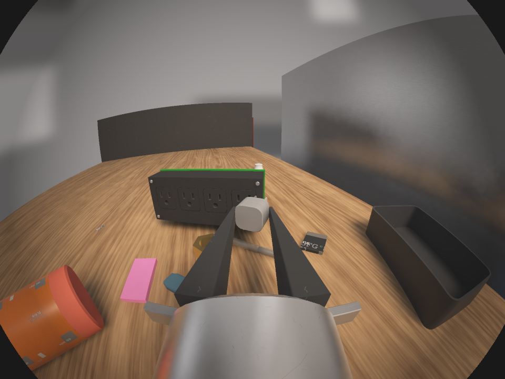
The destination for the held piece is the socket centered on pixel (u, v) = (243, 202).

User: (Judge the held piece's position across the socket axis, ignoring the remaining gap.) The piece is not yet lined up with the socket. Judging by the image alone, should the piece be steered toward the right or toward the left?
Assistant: Toward the left
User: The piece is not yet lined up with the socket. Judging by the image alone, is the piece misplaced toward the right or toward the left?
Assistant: Toward the right
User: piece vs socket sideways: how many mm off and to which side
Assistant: 19.8 mm, right
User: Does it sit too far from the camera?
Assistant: No.
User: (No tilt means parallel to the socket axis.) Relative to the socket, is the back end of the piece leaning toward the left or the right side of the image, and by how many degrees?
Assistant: Toward the left side, 15 degrees
